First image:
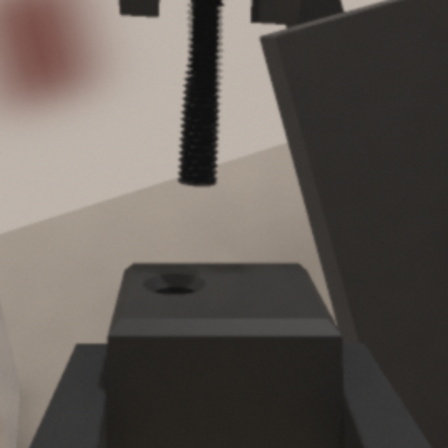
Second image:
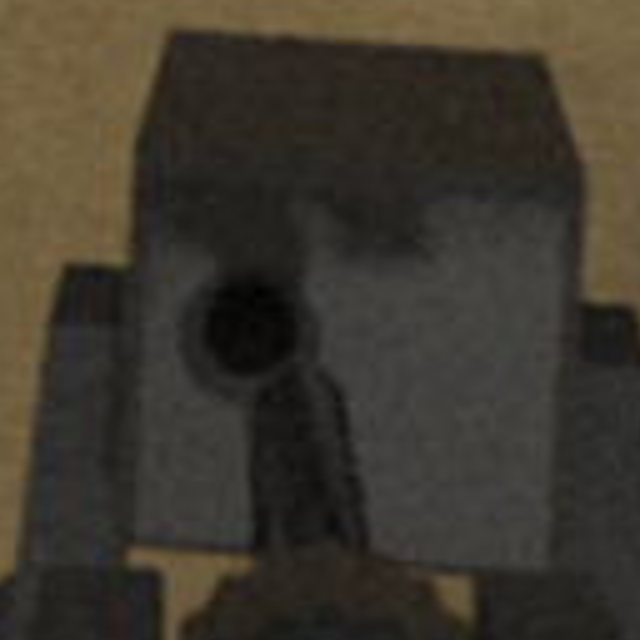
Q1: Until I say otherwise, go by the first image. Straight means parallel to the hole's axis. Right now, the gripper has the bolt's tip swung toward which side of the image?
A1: Left
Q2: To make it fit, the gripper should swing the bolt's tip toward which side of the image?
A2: Right
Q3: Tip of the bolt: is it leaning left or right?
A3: Left.
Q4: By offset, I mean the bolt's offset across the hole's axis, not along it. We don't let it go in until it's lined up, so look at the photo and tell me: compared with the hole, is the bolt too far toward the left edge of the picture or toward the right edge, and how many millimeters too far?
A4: Toward the right edge, 3.2 mm
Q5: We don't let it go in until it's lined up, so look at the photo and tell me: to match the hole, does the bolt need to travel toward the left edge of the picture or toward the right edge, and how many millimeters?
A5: Toward the left edge, 3.2 mm
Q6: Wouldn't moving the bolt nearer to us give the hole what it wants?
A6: Yes
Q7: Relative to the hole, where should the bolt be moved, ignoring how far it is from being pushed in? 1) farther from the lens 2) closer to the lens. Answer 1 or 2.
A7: 2
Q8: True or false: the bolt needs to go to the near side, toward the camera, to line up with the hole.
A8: True
